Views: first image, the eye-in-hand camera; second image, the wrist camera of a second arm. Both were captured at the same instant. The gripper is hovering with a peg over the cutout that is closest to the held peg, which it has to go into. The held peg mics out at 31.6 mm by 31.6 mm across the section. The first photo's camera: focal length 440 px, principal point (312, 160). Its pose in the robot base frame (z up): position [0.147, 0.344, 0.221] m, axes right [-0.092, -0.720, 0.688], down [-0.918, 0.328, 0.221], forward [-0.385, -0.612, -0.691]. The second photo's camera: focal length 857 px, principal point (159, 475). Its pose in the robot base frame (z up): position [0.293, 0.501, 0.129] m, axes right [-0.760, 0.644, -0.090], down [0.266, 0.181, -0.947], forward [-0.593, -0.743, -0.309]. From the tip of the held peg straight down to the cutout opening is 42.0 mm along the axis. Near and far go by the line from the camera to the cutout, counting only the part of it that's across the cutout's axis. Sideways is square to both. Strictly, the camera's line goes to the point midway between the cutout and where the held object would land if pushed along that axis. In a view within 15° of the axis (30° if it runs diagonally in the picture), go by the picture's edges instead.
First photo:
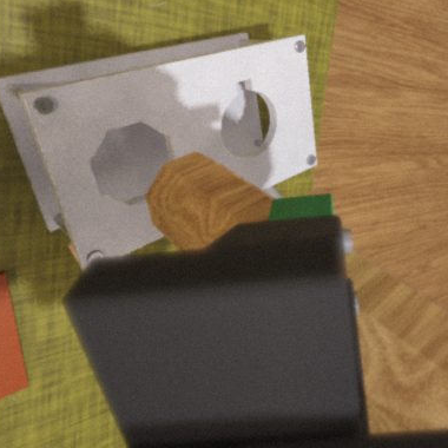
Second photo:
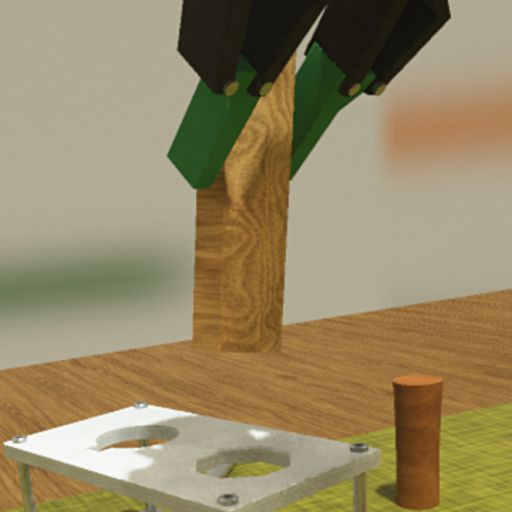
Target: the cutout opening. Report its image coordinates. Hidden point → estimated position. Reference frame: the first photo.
(137, 164)
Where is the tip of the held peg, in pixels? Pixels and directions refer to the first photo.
(187, 192)
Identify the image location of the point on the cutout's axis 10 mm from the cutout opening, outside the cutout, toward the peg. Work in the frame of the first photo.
(146, 169)
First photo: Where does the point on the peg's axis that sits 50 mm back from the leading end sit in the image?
(269, 256)
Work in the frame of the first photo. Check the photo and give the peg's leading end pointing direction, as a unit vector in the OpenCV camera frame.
[-0.69, -0.35, 0.63]
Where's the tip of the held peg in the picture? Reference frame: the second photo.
(235, 348)
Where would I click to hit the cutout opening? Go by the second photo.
(242, 460)
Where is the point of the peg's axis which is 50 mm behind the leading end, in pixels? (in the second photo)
(241, 205)
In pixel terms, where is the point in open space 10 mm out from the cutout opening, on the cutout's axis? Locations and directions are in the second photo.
(240, 435)
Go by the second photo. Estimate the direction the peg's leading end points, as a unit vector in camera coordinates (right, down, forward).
[-0.02, 0.97, 0.22]
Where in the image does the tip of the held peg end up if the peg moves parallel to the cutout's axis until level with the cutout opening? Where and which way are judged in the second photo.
(242, 458)
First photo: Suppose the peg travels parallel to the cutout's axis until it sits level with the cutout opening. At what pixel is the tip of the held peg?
(141, 167)
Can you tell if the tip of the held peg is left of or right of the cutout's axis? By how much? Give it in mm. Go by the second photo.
Right, 0.3 mm
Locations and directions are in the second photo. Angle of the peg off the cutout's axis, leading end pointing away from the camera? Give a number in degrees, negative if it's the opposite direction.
-6
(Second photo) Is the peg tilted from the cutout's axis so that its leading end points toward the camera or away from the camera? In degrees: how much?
Toward, 6°
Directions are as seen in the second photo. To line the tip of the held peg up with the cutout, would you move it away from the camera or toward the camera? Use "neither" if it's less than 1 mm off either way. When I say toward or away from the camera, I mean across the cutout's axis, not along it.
Toward
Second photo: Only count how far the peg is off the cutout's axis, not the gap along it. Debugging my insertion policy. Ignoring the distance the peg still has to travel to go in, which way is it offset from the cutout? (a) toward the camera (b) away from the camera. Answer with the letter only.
b
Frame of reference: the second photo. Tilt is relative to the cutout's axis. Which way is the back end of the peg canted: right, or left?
It's canted right.
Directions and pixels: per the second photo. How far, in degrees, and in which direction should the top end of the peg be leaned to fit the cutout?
6° to the left
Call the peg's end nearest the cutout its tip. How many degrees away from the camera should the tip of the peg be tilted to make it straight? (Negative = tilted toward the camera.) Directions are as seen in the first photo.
6°
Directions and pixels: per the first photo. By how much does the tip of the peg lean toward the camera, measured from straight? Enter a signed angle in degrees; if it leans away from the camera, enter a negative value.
6°
